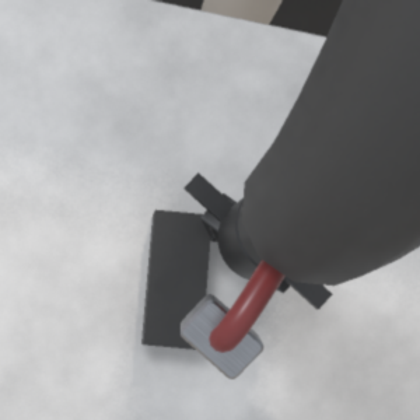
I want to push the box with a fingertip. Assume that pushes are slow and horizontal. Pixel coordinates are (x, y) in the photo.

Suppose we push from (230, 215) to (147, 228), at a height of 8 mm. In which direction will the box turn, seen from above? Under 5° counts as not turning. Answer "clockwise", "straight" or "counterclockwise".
counterclockwise
